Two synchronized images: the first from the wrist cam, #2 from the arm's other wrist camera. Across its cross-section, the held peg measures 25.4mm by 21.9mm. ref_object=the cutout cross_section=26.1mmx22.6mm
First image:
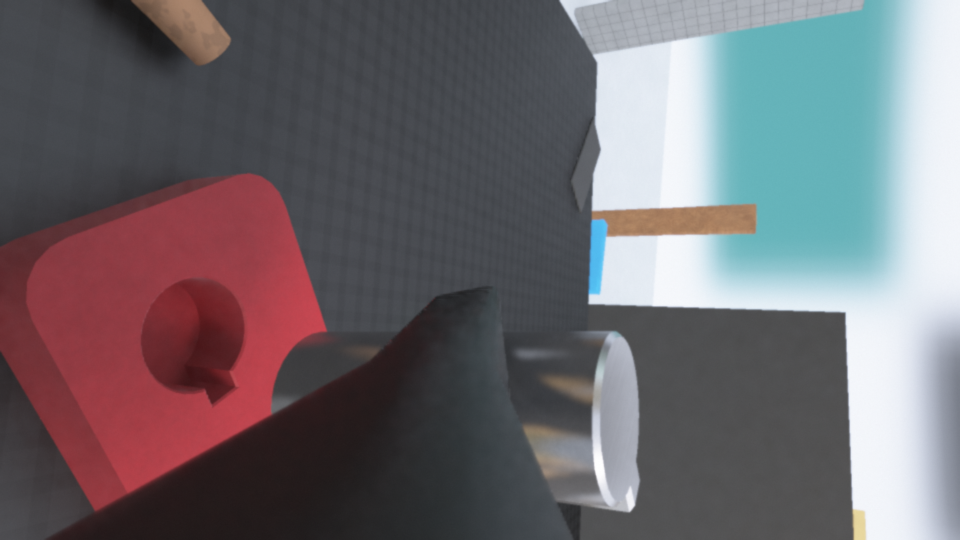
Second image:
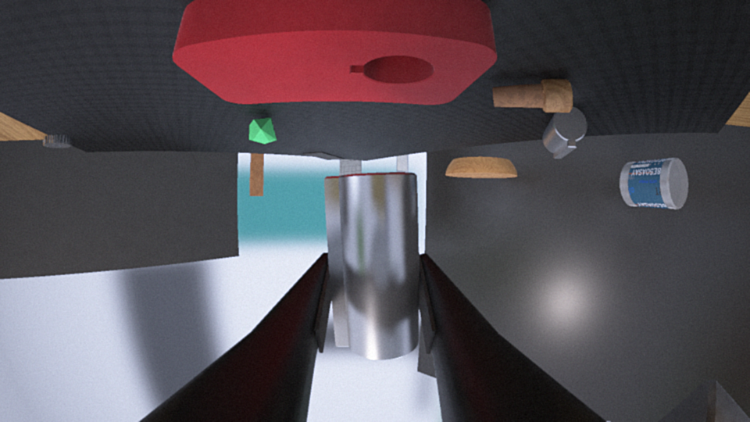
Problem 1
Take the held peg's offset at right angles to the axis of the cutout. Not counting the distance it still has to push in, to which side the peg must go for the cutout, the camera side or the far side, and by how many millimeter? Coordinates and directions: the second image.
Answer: To the far side, 6 mm.
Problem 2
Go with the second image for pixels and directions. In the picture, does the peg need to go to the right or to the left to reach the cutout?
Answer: It needs to go to the right.
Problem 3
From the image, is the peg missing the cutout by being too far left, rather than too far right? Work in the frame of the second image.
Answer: Yes
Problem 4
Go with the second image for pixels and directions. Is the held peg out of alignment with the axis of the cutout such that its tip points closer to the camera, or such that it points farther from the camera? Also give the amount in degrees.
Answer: closer, 1°
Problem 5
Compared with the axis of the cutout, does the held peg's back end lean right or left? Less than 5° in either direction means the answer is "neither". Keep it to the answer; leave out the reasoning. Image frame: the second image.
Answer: neither
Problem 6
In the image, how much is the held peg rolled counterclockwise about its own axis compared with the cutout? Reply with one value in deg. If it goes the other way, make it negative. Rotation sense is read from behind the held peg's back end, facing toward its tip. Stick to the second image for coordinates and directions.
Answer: +4
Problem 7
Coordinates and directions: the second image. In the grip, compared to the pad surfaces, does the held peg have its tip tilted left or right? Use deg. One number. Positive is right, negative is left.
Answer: -3
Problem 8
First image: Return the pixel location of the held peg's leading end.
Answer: (319, 396)
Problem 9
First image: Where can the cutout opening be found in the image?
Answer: (198, 334)
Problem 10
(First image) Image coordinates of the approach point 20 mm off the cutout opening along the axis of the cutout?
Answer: (271, 340)
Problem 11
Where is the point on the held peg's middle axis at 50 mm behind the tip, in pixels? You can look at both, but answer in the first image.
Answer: (612, 416)
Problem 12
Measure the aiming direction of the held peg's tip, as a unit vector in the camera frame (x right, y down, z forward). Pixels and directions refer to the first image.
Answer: [-0.89, 0.05, 0.45]
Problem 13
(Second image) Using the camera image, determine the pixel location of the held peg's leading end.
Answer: (377, 174)
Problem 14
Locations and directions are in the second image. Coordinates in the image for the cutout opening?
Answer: (398, 71)
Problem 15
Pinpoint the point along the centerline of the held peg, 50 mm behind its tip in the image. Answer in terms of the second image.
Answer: (383, 339)
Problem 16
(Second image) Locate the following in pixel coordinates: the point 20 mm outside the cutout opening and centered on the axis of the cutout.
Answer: (398, 132)
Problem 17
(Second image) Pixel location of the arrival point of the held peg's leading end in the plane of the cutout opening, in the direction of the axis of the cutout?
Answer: (378, 63)
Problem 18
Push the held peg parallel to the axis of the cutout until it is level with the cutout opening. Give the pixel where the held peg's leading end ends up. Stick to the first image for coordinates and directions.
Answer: (188, 378)
